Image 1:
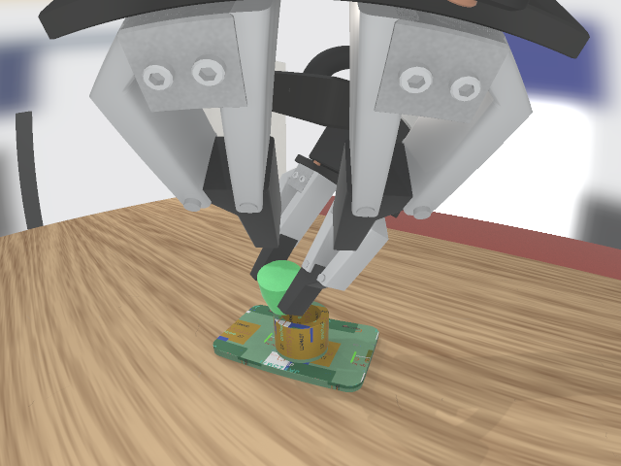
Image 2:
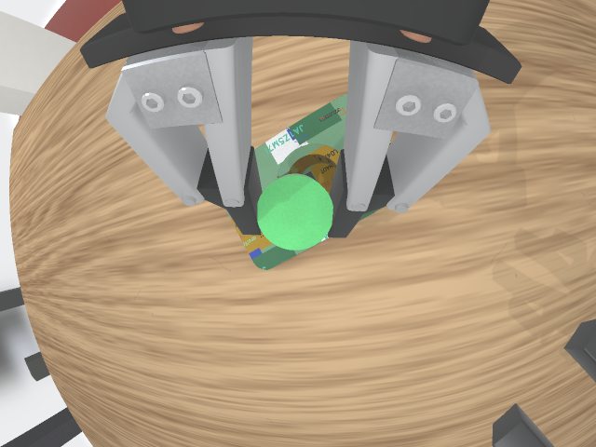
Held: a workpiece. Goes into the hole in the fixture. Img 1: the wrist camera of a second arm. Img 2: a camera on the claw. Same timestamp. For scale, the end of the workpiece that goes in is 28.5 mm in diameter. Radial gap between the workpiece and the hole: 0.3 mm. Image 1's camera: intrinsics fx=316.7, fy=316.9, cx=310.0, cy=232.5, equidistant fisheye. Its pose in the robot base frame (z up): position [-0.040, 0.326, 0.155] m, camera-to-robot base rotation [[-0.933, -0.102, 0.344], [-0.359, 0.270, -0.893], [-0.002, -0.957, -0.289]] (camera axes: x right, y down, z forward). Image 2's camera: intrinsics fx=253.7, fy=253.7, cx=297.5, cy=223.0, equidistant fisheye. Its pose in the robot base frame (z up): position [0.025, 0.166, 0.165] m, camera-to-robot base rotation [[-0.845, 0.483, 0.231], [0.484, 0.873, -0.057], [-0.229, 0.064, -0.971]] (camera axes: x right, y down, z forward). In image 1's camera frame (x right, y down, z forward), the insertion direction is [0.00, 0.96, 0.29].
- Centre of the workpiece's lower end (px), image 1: (283, 303)
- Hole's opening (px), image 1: (301, 312)
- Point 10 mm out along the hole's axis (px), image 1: (300, 301)
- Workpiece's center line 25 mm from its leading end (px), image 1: (280, 278)
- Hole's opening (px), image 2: (313, 181)
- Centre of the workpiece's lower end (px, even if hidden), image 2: (295, 199)
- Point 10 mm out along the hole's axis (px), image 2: (310, 179)
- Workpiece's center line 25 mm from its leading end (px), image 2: (295, 212)
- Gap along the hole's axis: 7.5 mm
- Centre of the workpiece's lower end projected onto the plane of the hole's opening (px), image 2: (298, 199)
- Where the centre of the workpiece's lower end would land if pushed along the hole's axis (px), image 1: (284, 312)

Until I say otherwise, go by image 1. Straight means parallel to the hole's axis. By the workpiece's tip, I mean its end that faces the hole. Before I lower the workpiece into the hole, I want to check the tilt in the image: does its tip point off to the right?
Yes

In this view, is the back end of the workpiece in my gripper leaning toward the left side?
Yes

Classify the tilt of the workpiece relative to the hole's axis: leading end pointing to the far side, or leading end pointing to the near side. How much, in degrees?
Far side, 19°

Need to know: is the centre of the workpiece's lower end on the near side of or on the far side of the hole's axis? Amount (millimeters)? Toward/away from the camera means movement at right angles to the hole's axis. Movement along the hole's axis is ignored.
Far side, 1.1 mm

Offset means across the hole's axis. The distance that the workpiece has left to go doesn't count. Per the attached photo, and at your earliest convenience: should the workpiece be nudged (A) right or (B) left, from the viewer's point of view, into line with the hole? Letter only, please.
A

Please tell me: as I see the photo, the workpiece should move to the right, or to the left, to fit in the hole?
To the right
